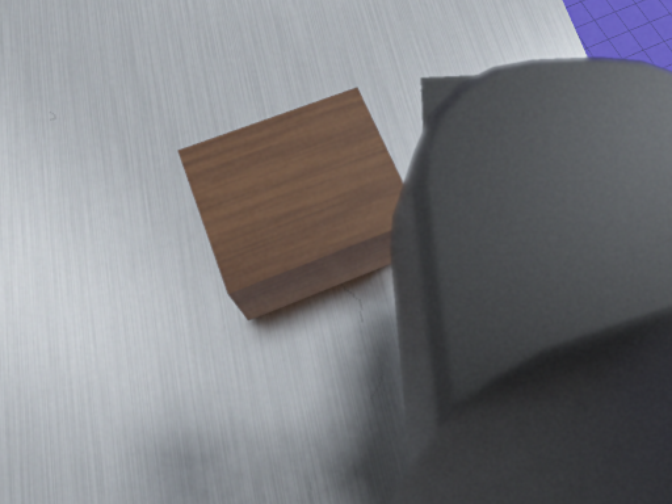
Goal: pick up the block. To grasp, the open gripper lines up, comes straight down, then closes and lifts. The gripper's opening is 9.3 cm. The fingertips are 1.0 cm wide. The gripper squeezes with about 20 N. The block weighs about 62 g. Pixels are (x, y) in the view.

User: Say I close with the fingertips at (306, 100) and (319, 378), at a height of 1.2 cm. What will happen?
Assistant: It's held firmly, and lifts cleanly.
